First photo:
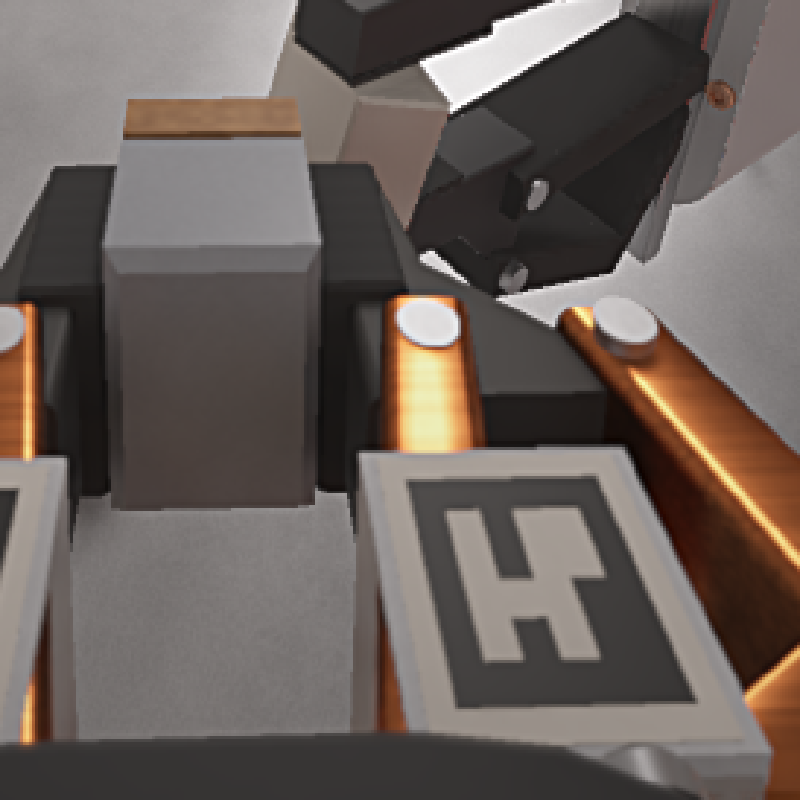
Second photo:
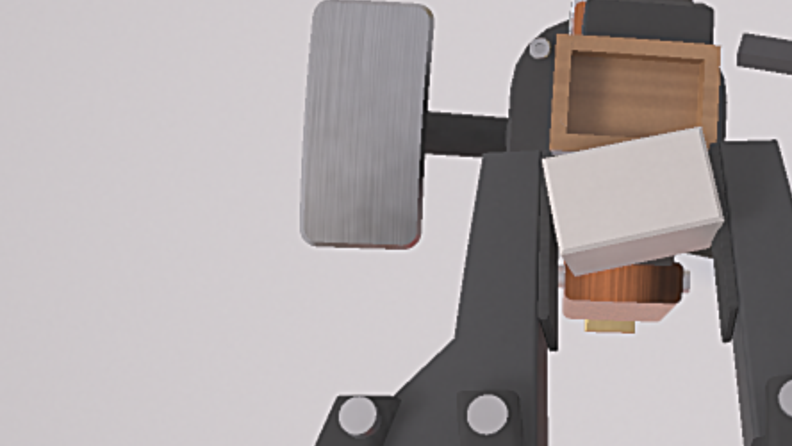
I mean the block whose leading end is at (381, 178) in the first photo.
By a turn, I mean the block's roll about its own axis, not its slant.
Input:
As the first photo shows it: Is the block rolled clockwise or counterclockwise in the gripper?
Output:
Clockwise
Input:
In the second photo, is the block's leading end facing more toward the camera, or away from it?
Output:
Away
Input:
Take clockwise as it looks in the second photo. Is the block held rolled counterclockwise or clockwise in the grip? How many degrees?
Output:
Counterclockwise, 9 degrees
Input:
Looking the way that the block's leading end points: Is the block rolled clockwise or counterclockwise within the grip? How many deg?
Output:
Counterclockwise, 9 degrees
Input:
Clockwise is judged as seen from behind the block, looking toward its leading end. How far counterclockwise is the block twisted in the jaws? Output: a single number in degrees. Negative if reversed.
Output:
9
